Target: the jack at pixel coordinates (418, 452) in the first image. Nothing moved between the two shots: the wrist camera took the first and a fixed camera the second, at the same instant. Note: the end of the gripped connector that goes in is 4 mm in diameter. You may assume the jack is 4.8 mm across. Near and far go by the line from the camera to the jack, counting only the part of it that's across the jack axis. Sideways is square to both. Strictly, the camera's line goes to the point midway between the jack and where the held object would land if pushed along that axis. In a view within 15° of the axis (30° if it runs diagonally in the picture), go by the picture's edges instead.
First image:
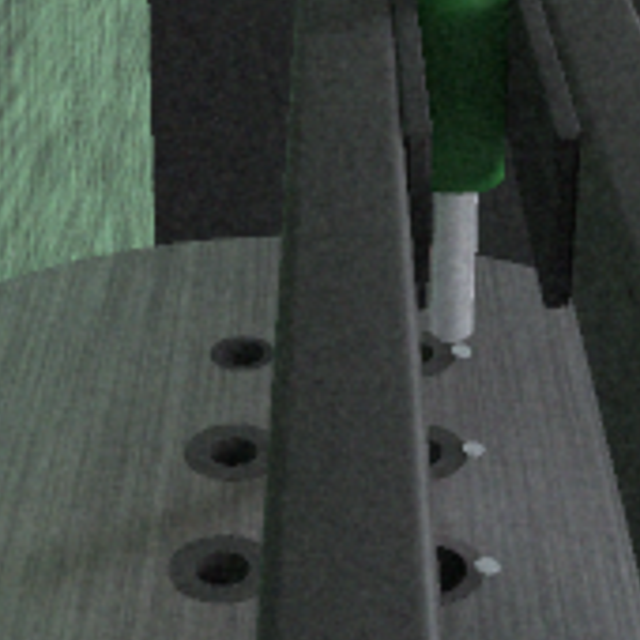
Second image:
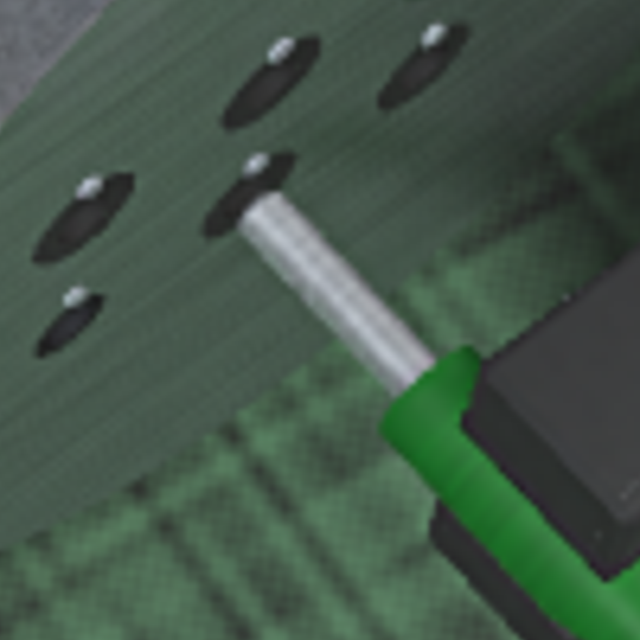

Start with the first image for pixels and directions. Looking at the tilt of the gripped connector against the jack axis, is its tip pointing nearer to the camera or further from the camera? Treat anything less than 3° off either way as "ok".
ok

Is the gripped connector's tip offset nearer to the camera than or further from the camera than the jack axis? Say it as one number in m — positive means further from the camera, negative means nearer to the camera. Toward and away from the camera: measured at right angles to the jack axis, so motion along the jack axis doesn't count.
0.0090

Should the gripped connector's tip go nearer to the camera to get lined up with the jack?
yes

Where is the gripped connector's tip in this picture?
(451, 334)

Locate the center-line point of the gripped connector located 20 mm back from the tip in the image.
(457, 154)

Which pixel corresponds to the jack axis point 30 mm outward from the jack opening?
(425, 178)

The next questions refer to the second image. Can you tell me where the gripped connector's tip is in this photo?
(256, 207)

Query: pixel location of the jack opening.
(271, 83)

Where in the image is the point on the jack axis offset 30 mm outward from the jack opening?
(552, 380)

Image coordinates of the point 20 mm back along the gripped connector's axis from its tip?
(446, 410)

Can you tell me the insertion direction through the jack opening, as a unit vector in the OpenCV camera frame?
[-0.62, -0.72, 0.31]

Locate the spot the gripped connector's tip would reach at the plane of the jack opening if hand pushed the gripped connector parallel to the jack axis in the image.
(182, 128)

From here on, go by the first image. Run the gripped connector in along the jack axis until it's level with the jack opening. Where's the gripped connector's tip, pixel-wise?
(449, 400)
